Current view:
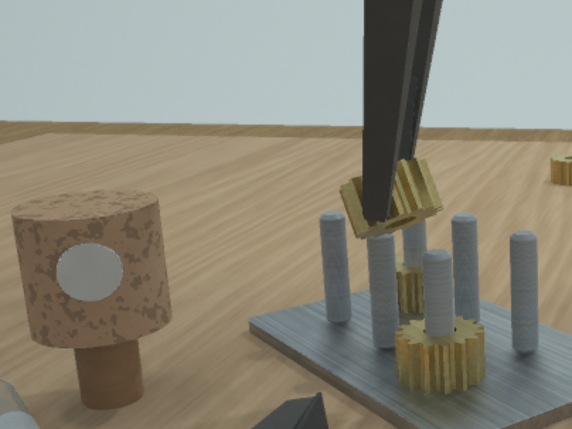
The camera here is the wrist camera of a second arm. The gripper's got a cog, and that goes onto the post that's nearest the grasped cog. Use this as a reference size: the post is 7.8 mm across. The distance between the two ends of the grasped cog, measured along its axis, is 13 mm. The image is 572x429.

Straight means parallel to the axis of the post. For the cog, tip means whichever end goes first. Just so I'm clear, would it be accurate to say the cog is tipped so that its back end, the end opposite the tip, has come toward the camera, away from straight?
No
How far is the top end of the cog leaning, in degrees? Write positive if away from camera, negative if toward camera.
+24°
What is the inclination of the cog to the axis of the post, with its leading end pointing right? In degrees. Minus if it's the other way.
+17
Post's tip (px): (436, 251)
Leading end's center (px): (400, 222)
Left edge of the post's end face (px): (426, 252)
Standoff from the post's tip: 8 mm
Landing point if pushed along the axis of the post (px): (402, 252)
